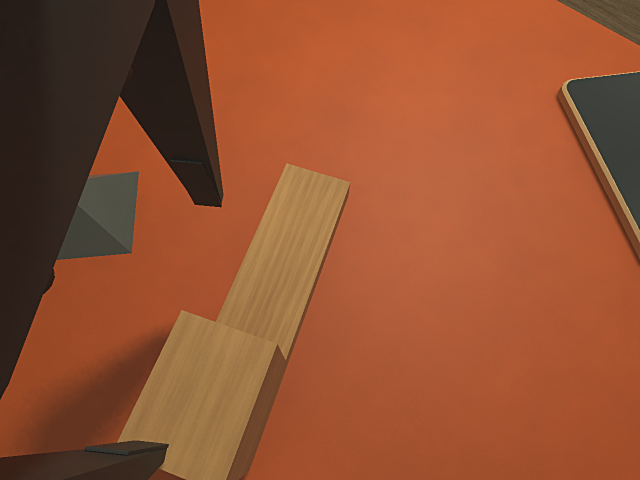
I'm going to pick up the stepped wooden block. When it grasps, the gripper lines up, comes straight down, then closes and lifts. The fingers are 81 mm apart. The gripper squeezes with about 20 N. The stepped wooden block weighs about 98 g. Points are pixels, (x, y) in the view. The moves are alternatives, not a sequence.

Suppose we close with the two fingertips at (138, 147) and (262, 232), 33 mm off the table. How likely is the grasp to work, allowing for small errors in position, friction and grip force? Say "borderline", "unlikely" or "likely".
unlikely

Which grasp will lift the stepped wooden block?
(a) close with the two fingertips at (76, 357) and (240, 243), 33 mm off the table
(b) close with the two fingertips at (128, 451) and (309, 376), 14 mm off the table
(b)

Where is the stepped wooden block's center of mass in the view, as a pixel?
(246, 340)
